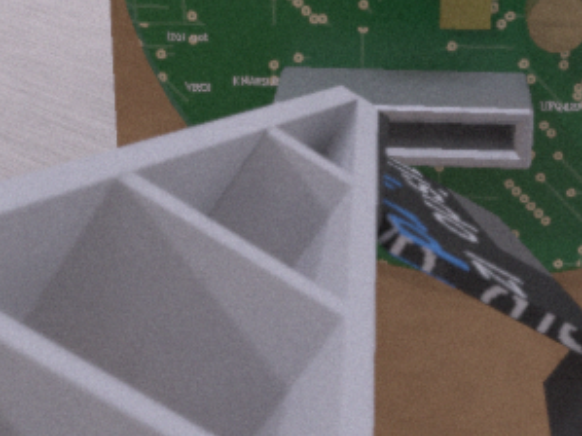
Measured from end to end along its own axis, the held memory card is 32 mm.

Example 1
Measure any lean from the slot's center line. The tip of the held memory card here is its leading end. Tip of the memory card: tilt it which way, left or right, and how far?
17° to the right
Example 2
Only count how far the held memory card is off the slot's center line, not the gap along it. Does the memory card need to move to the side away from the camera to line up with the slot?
Yes
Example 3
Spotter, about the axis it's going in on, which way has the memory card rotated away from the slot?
Clockwise
